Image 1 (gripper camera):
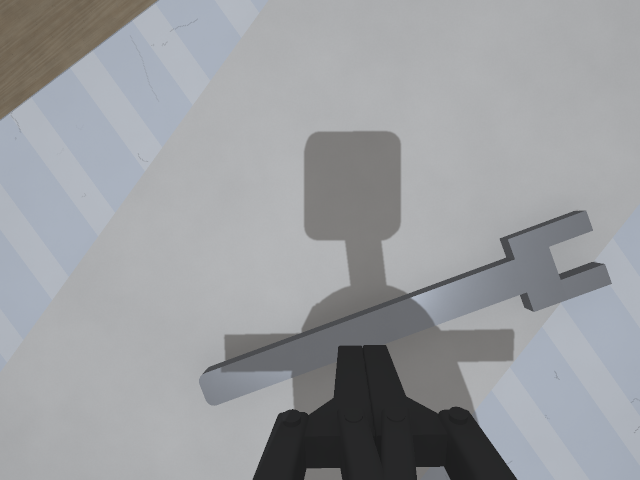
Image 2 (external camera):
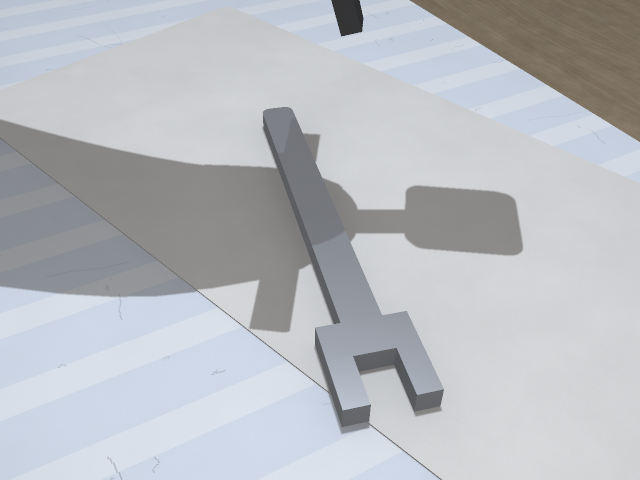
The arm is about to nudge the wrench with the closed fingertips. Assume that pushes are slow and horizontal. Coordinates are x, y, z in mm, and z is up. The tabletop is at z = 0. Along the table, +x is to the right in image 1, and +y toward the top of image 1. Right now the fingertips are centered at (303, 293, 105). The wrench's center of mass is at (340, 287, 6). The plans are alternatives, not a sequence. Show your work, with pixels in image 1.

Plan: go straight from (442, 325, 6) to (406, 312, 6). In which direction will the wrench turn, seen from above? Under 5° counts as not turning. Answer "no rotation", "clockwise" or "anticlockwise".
Center of mass: (413, 312)
Path: (599, 243) to (533, 267)
The line of the push goes through the center of mass.
That leaves almost no lever to turn it.
Answer: no rotation

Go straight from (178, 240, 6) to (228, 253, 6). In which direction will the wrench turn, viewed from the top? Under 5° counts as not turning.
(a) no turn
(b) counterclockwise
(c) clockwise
Center of mass: (413, 312)
Path: (129, 390) to (216, 368)
Looking along the push, its line passes 4 mm right of the center of mass.
That leaves almost no lever to turn it.
Answer: a
